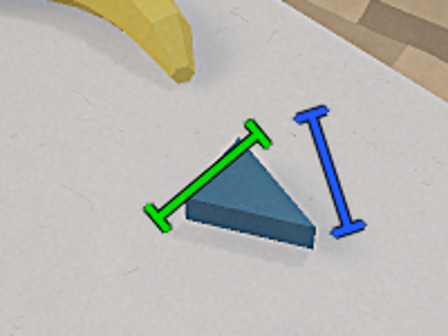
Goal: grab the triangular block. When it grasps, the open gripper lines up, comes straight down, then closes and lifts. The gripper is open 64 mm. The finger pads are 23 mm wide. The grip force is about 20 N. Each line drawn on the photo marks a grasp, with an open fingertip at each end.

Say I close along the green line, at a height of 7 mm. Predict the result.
It's held firmly, and lifts cleanly.
